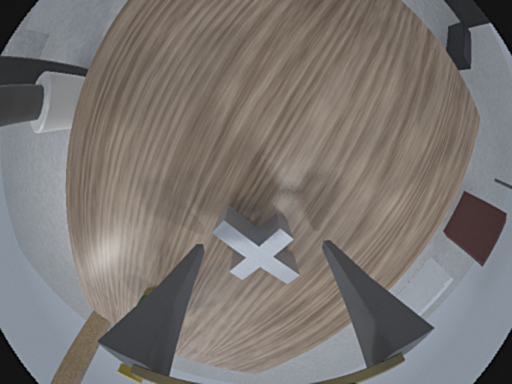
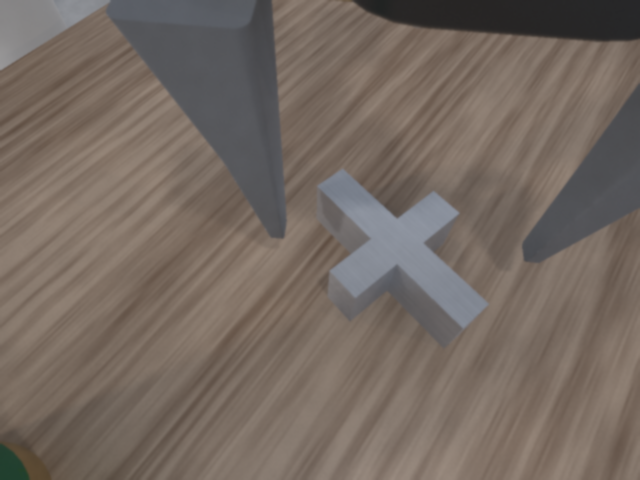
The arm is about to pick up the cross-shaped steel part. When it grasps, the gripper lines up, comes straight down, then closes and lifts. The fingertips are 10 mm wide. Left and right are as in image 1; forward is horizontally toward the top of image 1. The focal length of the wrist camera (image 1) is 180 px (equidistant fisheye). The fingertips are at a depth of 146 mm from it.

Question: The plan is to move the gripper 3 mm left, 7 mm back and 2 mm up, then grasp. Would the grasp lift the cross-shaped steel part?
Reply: Yes.

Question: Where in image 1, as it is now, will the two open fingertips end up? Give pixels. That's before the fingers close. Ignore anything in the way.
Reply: (201, 255) and (319, 251)
